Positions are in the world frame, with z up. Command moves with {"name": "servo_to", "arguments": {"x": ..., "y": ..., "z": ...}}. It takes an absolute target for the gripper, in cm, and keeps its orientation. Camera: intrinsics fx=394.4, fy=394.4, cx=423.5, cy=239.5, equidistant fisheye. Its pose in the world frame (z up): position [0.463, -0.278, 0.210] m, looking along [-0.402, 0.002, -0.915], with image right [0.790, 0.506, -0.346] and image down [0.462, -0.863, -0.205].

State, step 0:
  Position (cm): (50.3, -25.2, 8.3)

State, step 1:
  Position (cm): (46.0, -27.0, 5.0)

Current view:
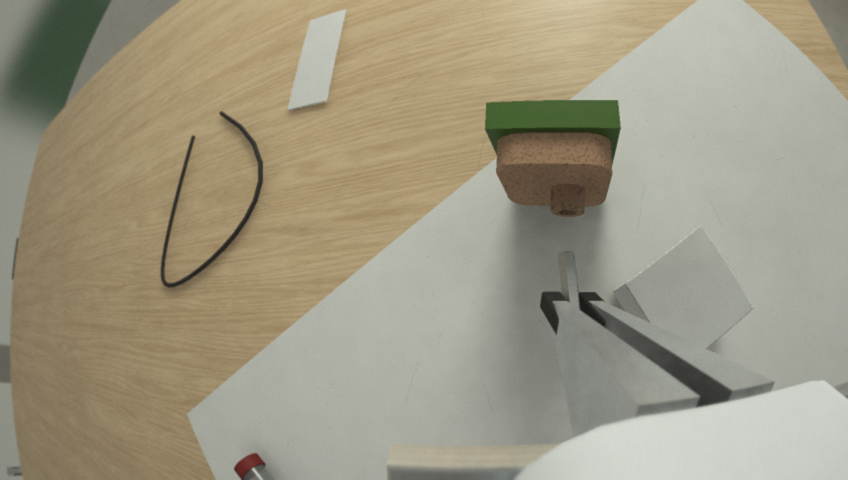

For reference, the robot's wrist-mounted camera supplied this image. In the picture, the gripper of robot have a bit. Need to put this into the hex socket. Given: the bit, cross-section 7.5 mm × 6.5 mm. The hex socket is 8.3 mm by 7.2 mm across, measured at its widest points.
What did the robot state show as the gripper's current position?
(46.0, -27.0, 5.0)
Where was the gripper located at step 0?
(50.3, -25.2, 8.3)
